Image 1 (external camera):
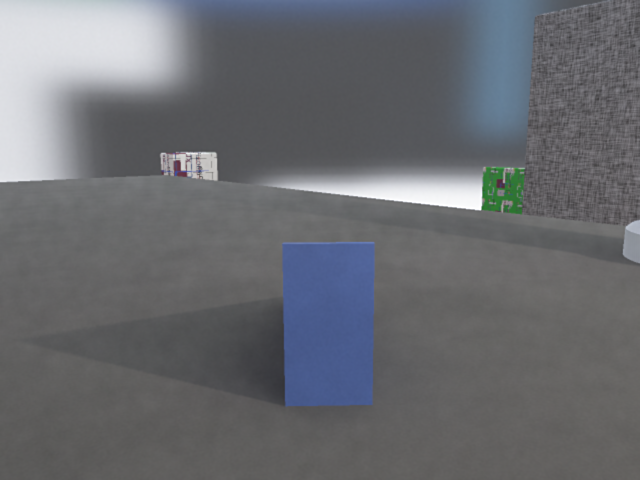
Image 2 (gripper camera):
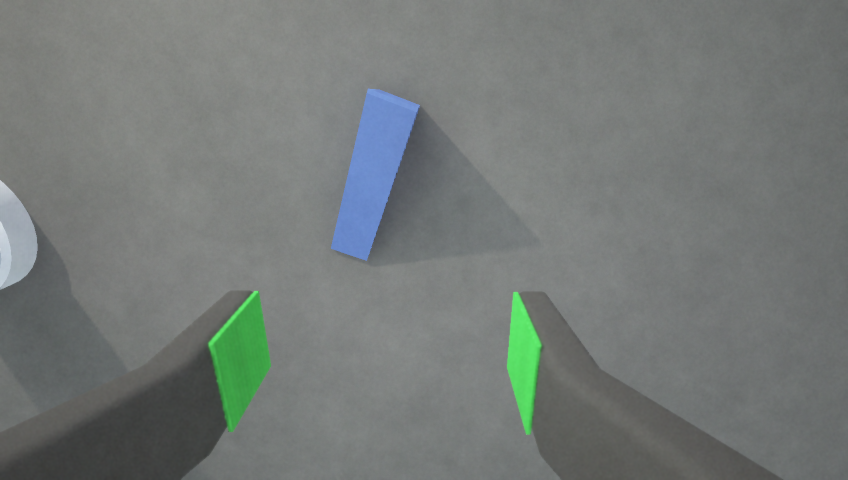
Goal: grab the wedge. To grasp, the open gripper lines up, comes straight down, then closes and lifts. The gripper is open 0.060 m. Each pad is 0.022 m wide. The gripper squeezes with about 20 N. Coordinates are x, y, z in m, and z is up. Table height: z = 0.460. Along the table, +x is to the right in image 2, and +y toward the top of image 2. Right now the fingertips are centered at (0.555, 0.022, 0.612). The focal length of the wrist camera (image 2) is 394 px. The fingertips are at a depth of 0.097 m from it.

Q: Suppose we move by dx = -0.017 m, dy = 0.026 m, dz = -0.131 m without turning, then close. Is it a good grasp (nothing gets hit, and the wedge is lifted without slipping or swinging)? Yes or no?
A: Yes

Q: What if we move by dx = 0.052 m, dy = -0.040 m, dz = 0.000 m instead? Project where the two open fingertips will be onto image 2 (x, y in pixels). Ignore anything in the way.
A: (470, 453) and (686, 455)

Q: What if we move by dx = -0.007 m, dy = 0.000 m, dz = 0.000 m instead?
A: (237, 329) and (481, 330)

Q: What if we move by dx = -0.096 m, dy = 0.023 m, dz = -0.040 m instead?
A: (8, 197) and (192, 197)

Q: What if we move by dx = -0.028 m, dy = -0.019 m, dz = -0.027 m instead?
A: (220, 334) and (403, 335)

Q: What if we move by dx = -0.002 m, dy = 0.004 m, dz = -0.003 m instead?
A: (260, 309) and (499, 310)

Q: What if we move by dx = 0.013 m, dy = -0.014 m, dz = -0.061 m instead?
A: (360, 275) and (509, 275)

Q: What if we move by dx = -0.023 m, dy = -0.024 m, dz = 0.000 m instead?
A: (191, 405) and (415, 407)

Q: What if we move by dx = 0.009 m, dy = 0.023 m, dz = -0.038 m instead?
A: (329, 198) and (520, 199)
